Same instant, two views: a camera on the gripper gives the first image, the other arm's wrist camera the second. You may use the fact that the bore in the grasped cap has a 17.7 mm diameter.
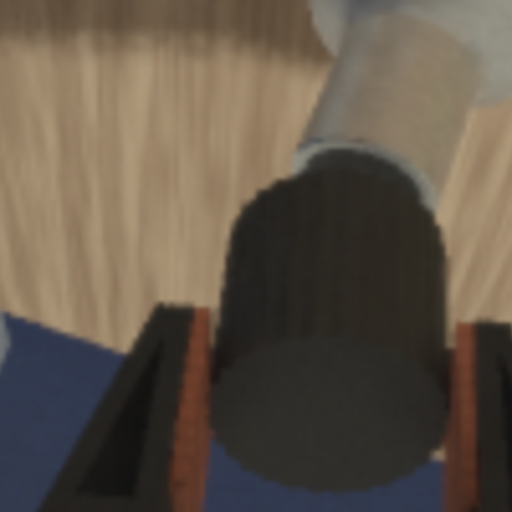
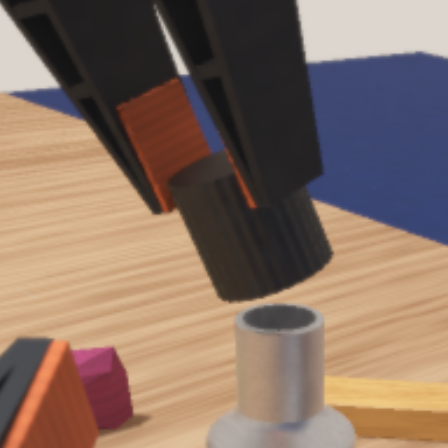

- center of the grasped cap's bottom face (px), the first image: (337, 252)
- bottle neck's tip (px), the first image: (362, 189)
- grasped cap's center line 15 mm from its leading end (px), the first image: (331, 357)
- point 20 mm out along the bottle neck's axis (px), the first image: (304, 342)
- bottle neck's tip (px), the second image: (279, 317)
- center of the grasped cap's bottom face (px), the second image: (275, 273)
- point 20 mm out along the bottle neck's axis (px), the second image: (278, 217)
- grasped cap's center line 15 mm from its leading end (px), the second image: (244, 201)
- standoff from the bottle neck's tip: 9.1 mm
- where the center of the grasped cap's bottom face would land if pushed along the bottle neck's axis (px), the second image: (276, 318)
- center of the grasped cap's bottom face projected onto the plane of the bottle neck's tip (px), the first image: (362, 185)
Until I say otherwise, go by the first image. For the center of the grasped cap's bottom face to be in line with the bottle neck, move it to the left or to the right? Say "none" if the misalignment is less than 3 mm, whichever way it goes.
none
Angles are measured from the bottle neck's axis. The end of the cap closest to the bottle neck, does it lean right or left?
It leans left.
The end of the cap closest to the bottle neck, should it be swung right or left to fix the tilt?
It should be swung right.
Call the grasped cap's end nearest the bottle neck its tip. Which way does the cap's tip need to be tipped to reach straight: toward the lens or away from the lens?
Toward the lens, by 17°.
